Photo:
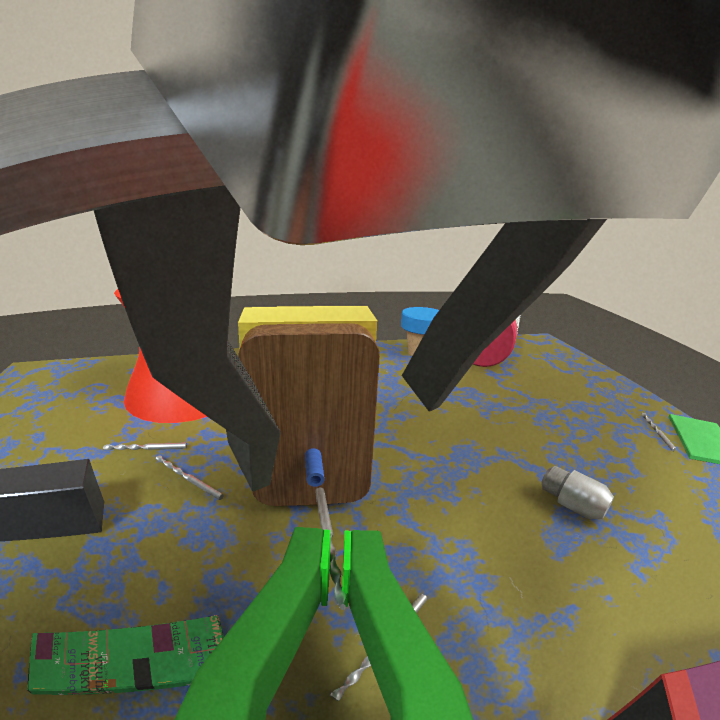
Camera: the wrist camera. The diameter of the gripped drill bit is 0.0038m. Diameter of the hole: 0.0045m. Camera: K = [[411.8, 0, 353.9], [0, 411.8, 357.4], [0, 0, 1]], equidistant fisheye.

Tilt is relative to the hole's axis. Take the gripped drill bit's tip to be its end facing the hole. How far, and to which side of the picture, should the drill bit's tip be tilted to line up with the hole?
2° to the right
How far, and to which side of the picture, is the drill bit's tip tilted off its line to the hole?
2° to the left
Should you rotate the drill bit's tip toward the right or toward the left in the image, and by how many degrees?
Toward the right, 2°
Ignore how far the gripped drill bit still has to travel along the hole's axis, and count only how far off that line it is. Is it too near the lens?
No
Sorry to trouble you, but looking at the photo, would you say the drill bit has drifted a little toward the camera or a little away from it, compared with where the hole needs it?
away
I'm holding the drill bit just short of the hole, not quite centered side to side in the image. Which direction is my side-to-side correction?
Leftward.
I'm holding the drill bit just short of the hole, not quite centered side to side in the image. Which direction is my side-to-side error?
Rightward.
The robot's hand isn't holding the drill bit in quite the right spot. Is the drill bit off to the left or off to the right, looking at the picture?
It's off to the right.
